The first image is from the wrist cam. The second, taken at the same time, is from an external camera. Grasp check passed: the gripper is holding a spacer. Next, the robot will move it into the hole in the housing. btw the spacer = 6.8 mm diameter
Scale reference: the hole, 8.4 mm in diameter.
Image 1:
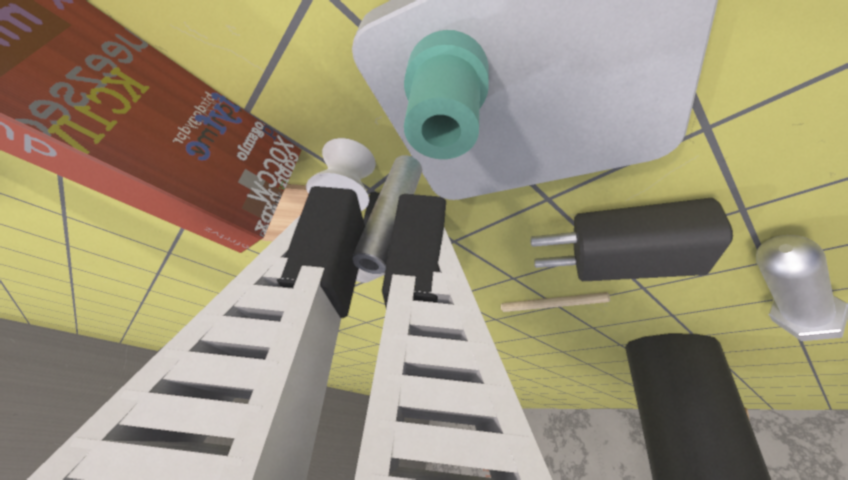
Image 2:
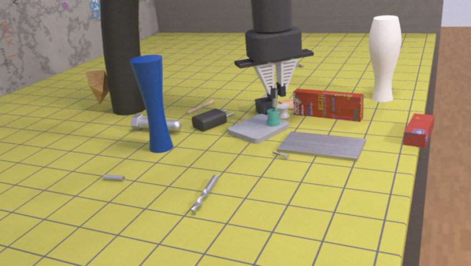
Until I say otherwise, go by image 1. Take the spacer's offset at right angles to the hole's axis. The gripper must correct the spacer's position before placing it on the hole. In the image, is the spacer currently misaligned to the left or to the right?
To the left

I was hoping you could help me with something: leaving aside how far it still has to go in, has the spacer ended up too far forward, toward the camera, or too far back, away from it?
back

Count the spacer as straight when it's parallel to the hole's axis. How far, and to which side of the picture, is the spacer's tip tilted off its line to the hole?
8° to the right

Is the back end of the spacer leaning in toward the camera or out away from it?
toward

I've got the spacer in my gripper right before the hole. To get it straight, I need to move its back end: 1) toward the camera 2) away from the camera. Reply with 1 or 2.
2
